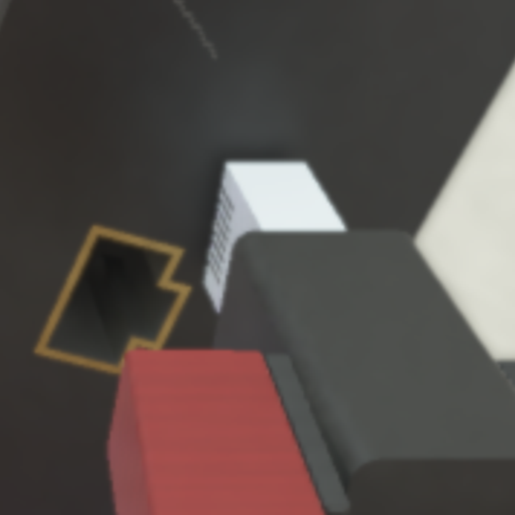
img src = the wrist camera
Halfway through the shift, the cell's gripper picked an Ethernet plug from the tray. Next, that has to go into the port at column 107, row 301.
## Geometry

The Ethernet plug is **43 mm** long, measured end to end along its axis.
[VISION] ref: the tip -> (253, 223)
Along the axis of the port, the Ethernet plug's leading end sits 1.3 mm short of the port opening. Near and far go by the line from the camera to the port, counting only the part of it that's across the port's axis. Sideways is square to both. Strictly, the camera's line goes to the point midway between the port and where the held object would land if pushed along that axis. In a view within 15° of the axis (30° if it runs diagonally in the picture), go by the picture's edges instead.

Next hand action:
Twist the Ethernet plug 16° clockwise, as seen from its rear end. Shift the Ethernet plug 0.0139 m left and 0.0023 m away from the camera. Then push it straight in.
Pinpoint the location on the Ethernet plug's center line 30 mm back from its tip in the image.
(366, 433)
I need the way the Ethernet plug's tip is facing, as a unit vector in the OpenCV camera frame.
[-0.04, -0.53, 0.85]
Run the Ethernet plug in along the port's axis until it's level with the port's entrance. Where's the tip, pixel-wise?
(249, 215)
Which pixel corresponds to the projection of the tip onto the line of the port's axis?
(110, 309)
